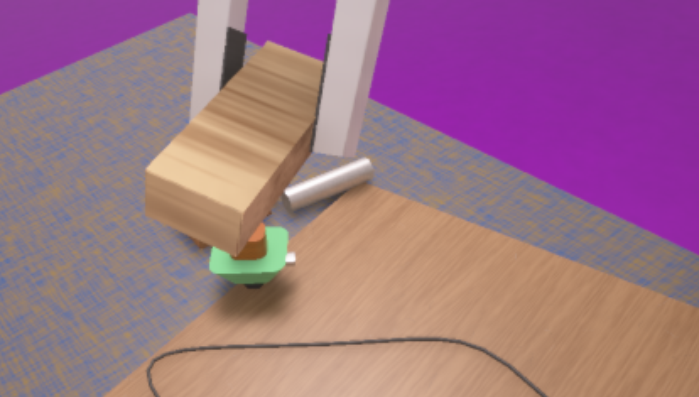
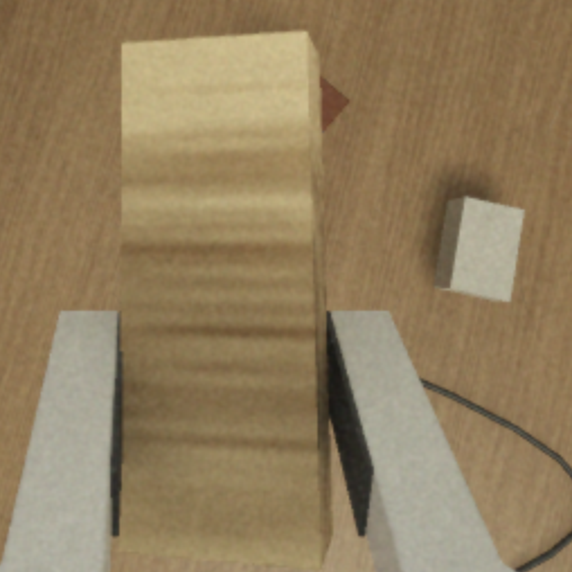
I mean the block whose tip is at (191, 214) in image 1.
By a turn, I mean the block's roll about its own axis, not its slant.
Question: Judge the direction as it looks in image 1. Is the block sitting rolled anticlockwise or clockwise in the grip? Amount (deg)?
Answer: Clockwise, 16°
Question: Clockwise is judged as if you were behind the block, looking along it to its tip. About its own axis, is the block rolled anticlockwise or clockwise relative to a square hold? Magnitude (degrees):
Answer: Anticlockwise, 16°
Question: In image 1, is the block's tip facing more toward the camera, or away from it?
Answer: Toward
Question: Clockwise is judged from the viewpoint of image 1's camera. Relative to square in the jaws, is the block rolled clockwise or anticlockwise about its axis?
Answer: Clockwise
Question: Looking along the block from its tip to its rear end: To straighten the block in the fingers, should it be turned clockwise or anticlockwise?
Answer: Anticlockwise
